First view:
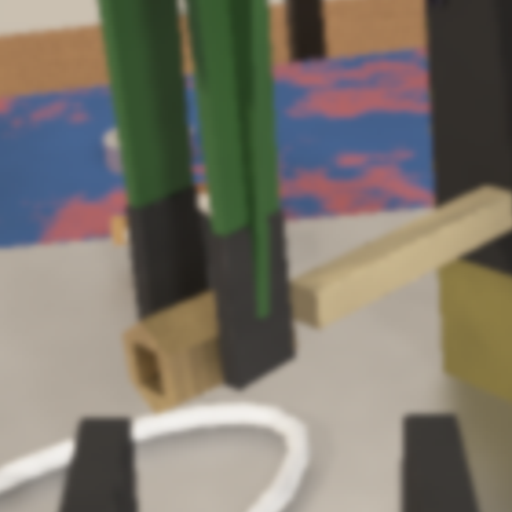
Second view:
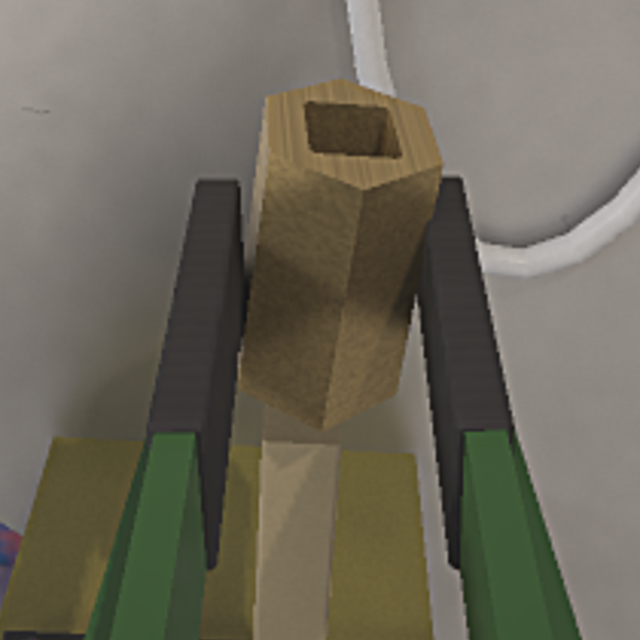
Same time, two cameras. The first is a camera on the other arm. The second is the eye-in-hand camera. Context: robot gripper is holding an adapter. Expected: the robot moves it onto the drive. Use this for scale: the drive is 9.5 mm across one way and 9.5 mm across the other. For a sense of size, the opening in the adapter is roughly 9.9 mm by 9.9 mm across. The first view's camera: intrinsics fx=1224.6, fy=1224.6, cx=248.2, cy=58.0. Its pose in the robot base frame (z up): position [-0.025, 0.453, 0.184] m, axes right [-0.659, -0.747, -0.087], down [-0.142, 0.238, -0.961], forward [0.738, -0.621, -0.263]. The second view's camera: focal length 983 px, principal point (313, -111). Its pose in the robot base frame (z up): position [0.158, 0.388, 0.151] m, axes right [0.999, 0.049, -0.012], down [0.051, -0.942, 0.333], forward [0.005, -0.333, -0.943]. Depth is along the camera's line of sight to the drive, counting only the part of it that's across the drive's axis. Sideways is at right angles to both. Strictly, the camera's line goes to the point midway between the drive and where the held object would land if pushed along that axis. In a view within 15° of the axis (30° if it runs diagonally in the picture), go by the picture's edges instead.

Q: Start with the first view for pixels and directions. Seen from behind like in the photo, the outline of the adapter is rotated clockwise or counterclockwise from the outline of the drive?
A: counterclockwise
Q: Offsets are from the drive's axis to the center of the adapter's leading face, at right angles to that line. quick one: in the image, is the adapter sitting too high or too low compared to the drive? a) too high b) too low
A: a
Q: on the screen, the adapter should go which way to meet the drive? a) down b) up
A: a
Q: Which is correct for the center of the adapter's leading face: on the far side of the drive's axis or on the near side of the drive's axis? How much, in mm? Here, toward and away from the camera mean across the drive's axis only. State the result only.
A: 0 mm
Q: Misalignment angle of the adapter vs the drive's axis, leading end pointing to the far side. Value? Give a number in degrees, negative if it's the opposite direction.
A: -4
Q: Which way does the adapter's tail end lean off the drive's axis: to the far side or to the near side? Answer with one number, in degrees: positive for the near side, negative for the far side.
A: -4
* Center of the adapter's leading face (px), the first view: (270, 315)
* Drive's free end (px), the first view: (303, 305)
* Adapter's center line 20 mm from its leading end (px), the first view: (194, 348)
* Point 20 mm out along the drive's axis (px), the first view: (235, 339)
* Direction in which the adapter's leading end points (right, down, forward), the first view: [0.80, -0.23, 0.56]
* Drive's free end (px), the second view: (302, 410)
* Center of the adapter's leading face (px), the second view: (313, 357)
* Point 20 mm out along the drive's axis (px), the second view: (310, 277)
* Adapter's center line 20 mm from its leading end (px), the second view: (336, 217)
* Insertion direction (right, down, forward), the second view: [-0.05, 0.94, 0.33]
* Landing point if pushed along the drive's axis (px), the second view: (309, 417)
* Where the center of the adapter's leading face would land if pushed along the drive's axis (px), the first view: (300, 300)
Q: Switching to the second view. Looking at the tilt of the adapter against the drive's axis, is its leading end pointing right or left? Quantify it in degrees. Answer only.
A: 5 degrees left
